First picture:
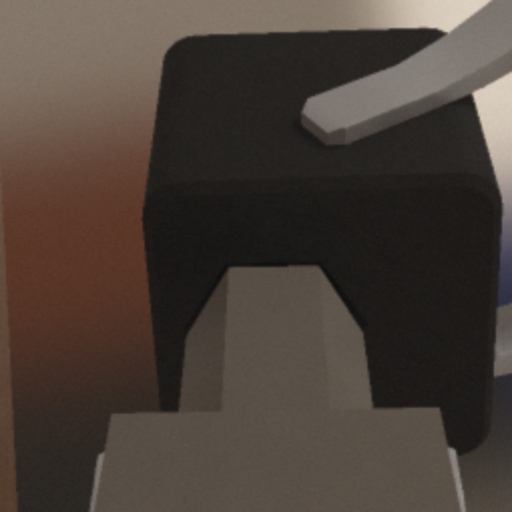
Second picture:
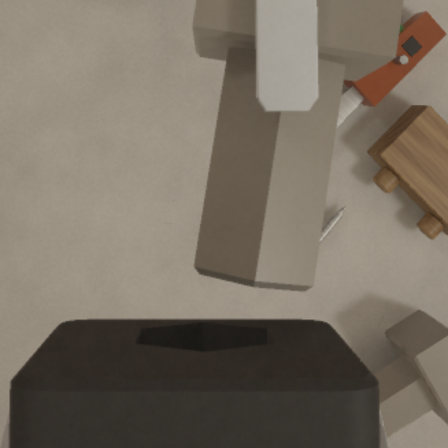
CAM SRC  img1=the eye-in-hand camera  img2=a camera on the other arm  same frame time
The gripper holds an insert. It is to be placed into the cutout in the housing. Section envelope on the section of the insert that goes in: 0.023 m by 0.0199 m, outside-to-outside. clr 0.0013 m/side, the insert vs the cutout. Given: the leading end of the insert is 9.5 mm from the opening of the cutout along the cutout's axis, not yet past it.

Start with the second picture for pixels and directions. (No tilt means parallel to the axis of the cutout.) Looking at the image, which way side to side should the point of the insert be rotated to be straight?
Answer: Right

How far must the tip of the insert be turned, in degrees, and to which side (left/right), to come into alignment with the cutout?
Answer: 9 degrees, right
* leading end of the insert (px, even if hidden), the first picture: (274, 329)
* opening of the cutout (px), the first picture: (275, 326)
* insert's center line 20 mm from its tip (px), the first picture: (276, 425)
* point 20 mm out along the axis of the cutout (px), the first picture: (276, 435)
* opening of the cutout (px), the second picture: (204, 335)
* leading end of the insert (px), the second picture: (250, 279)
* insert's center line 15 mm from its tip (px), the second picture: (264, 192)
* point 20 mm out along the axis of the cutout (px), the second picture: (203, 217)
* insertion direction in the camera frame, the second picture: [0.00, 1.00, -0.10]
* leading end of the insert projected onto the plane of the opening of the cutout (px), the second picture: (251, 335)
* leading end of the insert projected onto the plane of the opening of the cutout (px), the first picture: (274, 281)

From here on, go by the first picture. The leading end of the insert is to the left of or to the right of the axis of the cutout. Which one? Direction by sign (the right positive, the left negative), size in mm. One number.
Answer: 0
